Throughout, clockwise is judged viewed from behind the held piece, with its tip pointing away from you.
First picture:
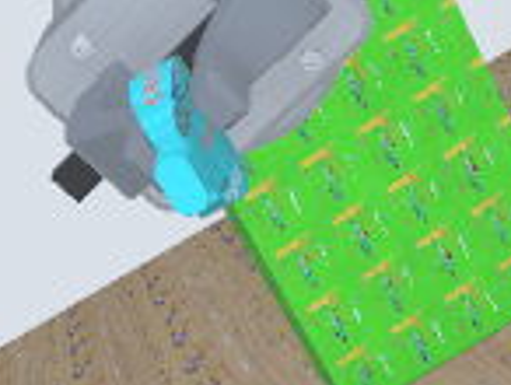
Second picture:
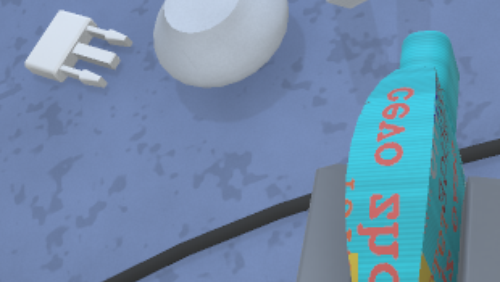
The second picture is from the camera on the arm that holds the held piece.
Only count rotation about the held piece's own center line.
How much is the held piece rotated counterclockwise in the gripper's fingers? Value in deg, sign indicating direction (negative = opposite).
+15

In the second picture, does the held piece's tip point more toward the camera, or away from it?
away
